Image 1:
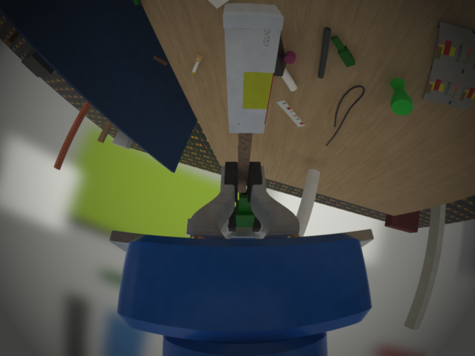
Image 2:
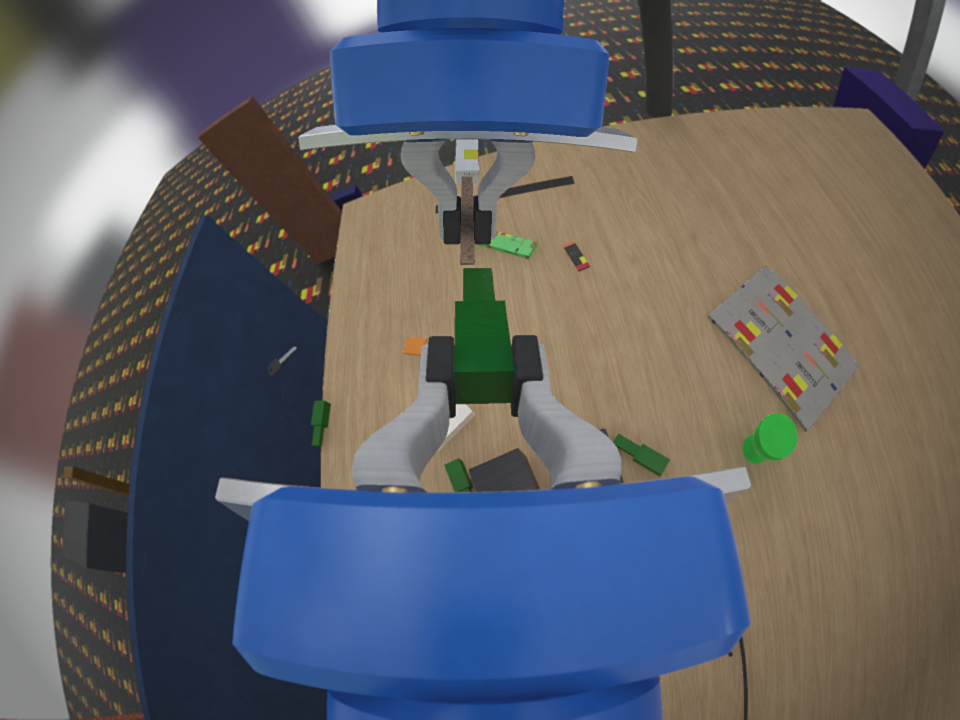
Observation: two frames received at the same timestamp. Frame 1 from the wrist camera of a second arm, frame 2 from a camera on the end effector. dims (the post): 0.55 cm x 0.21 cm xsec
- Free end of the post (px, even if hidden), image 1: (241, 191)
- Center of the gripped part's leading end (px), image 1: (246, 193)
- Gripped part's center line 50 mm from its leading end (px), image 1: (244, 219)
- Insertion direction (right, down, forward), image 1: [0.00, -0.43, -0.90]
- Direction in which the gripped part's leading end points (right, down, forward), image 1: [-0.01, -0.56, -0.83]
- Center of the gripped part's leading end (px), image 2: (477, 275)
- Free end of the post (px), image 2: (467, 264)
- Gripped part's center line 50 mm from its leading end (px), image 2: (483, 377)
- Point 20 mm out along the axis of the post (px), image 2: (467, 301)
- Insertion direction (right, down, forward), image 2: [-0.02, -0.81, 0.59]
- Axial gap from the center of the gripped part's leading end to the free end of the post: 5.9 mm
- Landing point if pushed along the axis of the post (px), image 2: (477, 265)
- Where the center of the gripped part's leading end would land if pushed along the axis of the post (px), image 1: (246, 190)
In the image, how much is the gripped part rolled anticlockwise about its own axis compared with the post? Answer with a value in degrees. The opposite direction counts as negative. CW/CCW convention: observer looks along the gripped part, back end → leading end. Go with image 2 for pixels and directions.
1.0
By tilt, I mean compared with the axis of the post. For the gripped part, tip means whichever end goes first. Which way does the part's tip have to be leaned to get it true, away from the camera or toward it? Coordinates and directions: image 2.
Toward
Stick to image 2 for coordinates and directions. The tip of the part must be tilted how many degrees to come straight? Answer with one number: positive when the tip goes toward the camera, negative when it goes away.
+8.6°
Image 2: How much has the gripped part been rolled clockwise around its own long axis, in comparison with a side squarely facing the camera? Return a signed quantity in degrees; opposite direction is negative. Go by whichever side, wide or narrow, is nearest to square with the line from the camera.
3.0
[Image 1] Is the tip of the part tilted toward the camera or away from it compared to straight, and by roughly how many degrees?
Away from the camera, 8.5°
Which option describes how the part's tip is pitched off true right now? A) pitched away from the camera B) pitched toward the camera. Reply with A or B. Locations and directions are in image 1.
A
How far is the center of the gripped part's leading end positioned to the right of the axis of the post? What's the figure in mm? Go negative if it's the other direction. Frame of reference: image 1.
3.6
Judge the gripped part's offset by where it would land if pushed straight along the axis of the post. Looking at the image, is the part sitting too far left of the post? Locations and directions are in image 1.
No
